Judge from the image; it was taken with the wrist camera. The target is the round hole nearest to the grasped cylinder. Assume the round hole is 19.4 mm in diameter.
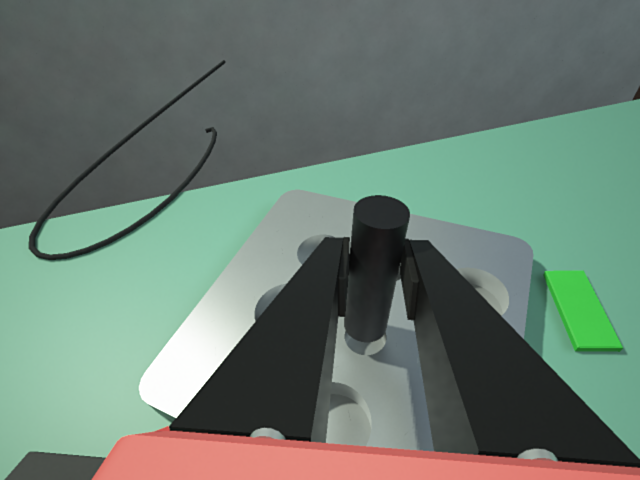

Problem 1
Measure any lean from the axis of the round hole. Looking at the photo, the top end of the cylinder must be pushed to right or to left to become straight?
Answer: left

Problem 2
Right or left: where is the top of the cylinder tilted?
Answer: right

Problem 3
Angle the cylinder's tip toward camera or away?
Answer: away

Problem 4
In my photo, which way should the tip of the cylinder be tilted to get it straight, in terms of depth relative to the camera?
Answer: Away from the camera

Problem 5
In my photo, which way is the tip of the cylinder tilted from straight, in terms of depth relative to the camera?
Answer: Toward the camera
